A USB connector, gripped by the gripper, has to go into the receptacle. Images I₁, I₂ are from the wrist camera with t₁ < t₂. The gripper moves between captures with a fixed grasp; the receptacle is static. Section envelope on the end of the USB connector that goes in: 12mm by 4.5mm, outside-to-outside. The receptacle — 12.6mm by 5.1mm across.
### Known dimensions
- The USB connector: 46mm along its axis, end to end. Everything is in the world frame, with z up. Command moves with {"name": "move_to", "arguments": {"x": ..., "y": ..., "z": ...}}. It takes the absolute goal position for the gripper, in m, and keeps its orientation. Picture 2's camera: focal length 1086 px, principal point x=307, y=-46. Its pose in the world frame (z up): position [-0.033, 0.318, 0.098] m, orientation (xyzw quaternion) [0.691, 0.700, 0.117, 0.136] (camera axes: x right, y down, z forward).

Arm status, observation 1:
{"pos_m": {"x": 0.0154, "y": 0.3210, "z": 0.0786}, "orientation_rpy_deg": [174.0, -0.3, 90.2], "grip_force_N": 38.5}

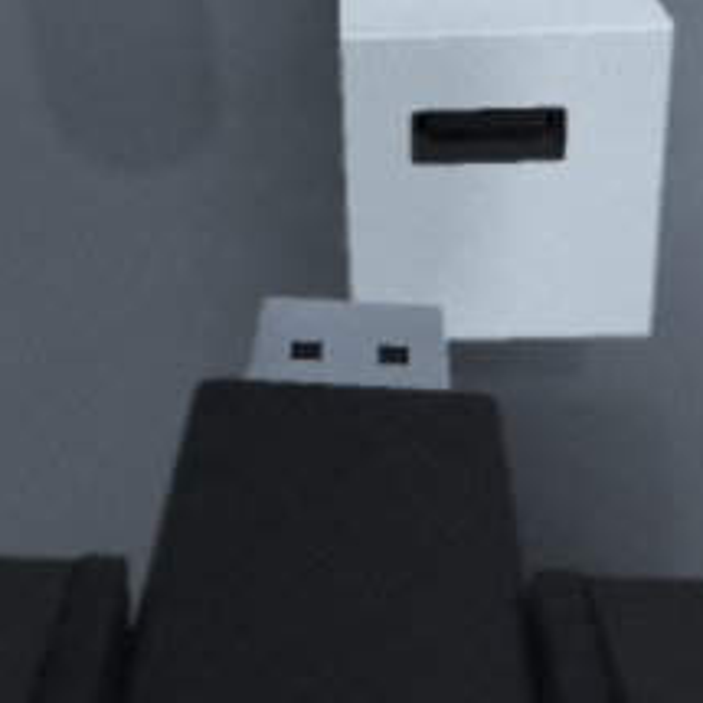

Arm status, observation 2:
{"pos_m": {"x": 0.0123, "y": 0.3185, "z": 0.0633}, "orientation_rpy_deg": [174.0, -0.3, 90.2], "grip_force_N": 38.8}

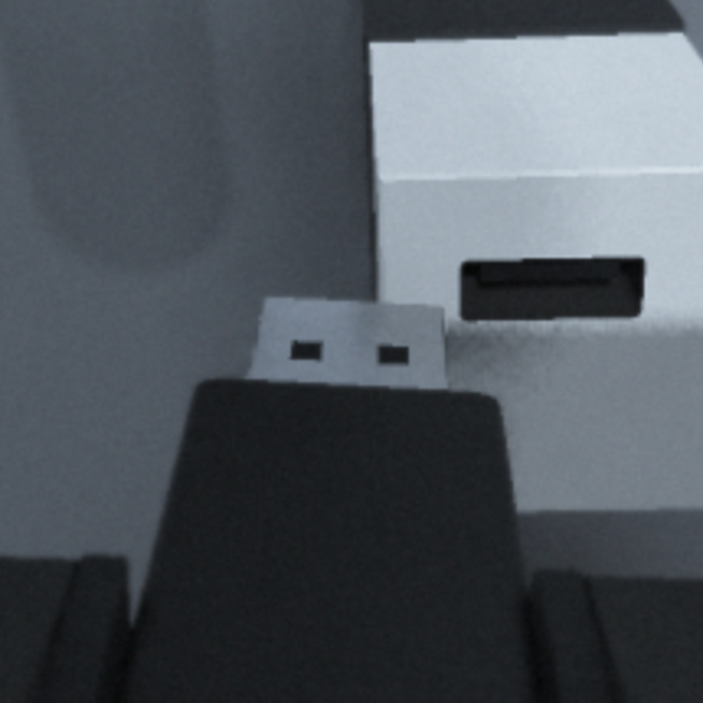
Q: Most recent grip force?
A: 38.8 N
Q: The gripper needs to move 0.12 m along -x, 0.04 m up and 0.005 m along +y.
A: {"name": "move_to", "arguments": {"x": -0.1077, "y": 0.3235, "z": 0.1033}}
